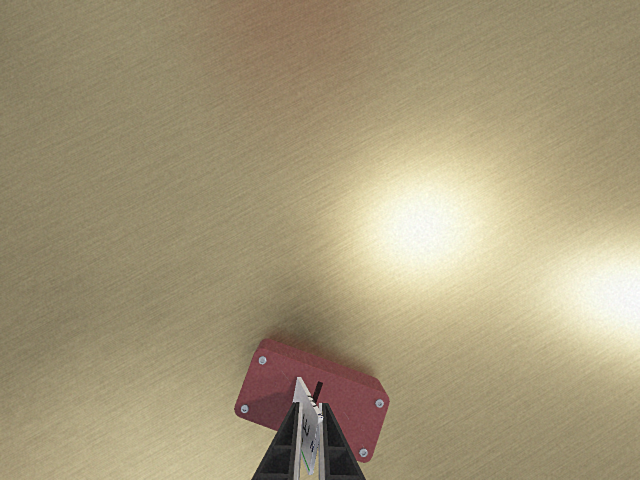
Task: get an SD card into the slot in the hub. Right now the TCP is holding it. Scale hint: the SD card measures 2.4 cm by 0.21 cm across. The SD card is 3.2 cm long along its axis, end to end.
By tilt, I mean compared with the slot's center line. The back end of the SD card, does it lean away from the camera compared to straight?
Yes
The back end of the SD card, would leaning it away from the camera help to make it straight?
No
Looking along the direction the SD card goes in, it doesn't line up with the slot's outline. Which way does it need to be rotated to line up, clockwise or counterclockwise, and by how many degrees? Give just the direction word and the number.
clockwise 10
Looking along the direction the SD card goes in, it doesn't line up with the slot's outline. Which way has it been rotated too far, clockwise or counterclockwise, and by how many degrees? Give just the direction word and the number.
counterclockwise 10
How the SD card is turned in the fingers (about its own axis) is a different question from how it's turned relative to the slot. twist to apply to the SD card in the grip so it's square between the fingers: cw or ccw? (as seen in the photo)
ccw
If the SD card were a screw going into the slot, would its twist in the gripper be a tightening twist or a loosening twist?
It would be a tightening twist of 10 degrees.
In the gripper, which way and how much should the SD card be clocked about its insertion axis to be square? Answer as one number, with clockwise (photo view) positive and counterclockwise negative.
-10°
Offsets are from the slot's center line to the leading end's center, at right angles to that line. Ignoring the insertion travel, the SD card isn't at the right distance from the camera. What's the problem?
It's too close to the camera.
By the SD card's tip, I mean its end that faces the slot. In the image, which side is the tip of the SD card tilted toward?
Left
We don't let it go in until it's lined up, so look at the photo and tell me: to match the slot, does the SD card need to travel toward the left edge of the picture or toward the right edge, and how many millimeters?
Toward the right edge, 9.3 mm
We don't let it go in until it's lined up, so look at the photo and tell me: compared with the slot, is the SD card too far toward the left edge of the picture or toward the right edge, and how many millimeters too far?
Toward the left edge, 9.3 mm
